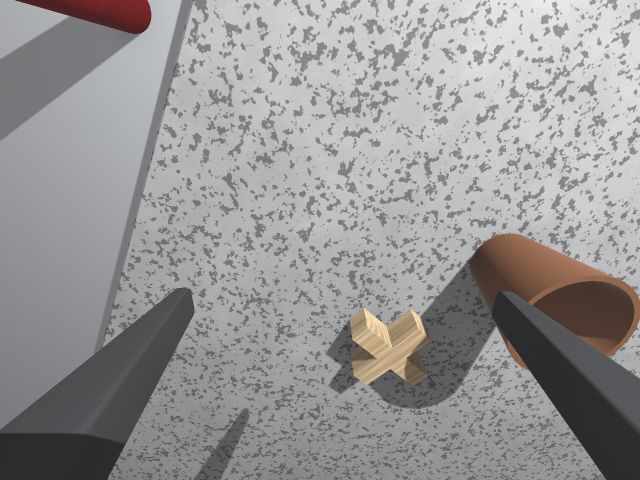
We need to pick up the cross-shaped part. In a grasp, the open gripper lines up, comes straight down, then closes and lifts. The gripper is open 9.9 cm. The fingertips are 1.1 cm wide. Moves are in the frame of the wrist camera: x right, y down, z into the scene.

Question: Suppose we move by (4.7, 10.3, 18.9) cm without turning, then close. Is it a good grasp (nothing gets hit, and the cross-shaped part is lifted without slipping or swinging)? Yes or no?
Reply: No
